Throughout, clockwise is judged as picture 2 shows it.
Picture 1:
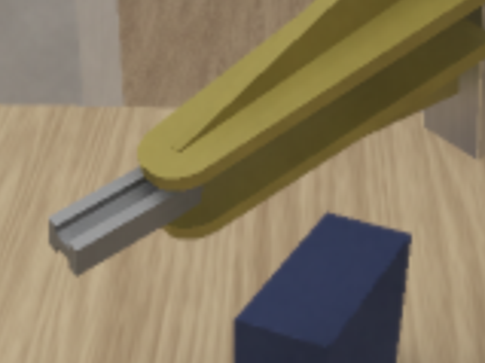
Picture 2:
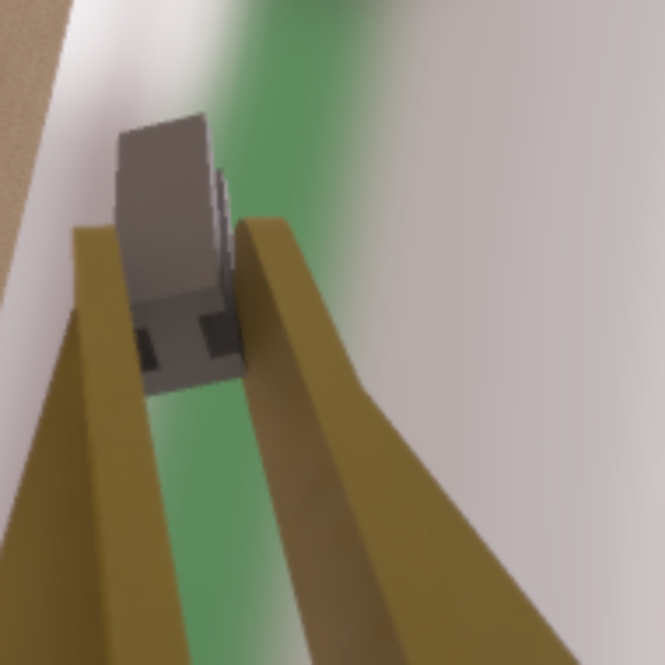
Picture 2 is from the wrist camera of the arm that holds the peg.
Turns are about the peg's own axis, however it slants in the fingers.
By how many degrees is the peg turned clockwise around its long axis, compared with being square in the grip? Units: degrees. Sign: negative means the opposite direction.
-15

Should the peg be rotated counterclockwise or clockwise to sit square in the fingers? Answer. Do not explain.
clockwise
